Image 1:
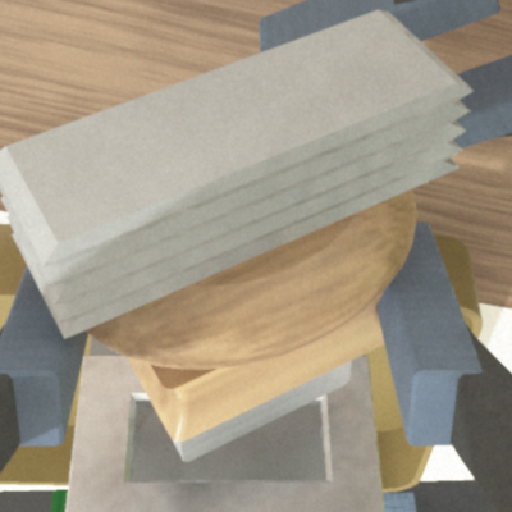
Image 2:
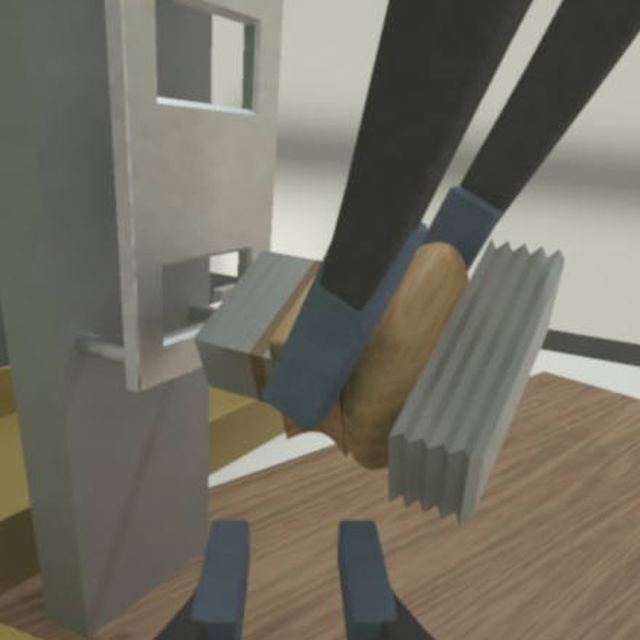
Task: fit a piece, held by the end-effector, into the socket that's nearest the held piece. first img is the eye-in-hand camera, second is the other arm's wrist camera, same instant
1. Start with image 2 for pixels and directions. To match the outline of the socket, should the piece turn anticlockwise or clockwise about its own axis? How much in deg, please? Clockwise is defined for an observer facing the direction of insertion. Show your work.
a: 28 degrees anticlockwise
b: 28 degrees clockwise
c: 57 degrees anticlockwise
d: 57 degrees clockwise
Across its tip, its midline runs from [228, 293] to [239, 338]
Matched to the socket, that would run from [235, 287] to [232, 344]
So it's rolled about 28° anticlockwise
So: b
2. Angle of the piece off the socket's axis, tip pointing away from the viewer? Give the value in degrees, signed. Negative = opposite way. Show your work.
Tip at [234, 316]
50 mm back along its center line: [450, 367]
If it were straight, that would be at [449, 362]
The difference has a component of 2.7 px away from the viewer
At about 1.2 px/mm, that's 2.7 / 1.2 = 2.3 mm
Its back end leans asin(2.3 / 50) = 3° that way, so its tip points toward the viewer
So: -3
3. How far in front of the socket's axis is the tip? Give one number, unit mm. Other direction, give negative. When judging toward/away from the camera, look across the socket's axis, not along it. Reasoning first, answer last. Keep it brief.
Image 2: tip at [234, 316], socket at [211, 293]
Image 1: tip at [250, 394], socket at [228, 436]
Let g be the gap along the axis, d the offset away from image 2's camera, and s the offset downward in image 2
s ≈ 4.1 mm
In image 2 it looks 5.8 mm out along the axis: 0.83 g + 0.56 d - 0.01 s = 5.8
In image 1 it looks 3.8 mm across the axis (right is positive): -0.96 d + 0.27 s = 3.8
Solving: g = 8.9 mm, d = -2.8 mm
So: 2.8
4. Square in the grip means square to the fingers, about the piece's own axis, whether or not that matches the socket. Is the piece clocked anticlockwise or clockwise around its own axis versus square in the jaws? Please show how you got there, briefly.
Across its tip, its midline runs from [228, 293] to [239, 338]
Square in the fingers, that would run from [235, 287] to [232, 344]
So it's rolled about 28° anticlockwise
So: anticlockwise
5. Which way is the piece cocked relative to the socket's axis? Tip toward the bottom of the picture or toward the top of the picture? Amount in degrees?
up, 1 degree
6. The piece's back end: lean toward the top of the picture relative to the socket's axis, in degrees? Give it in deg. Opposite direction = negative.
-1
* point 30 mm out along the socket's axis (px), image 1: [227, 341]
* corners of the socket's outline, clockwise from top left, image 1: [135, 397], [321, 397], [326, 477], [129, 477]
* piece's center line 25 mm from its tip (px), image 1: [245, 305]
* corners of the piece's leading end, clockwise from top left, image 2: [260, 252], [268, 299], [207, 382], [193, 337]
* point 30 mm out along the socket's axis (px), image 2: [327, 316]
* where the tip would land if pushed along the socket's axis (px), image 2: [201, 310]
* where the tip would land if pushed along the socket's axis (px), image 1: [249, 420]
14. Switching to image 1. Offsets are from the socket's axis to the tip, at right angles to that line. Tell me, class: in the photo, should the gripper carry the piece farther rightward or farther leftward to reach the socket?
It should carry it farther leftward.
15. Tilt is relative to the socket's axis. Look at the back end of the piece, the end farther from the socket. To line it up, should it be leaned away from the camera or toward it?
Toward it
